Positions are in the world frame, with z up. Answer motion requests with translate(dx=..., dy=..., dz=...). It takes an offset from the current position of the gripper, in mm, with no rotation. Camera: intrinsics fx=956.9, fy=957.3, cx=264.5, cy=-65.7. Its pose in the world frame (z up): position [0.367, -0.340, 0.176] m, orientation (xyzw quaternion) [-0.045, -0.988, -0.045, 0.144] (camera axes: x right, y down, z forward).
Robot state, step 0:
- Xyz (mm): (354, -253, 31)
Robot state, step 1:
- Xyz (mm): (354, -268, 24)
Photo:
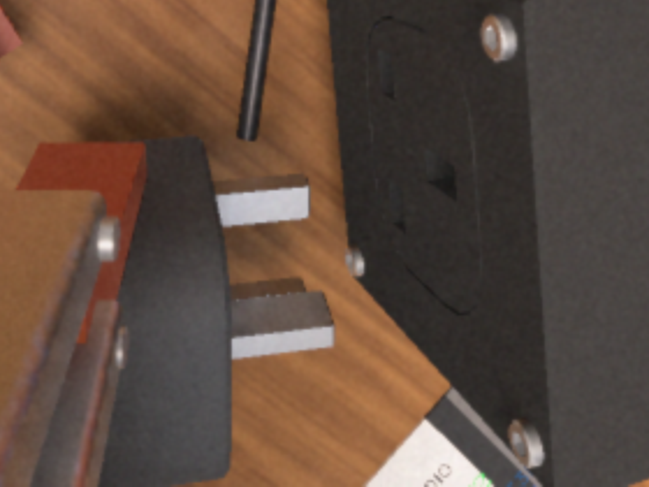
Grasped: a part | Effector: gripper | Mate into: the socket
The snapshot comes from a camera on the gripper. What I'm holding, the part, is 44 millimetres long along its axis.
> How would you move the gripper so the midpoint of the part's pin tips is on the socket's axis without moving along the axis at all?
translate(dx=0, dy=-24, dz=15)
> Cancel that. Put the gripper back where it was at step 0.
translate(dx=0, dy=15, dz=7)
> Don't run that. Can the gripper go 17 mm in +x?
translate(dx=17, dy=0, dz=0)
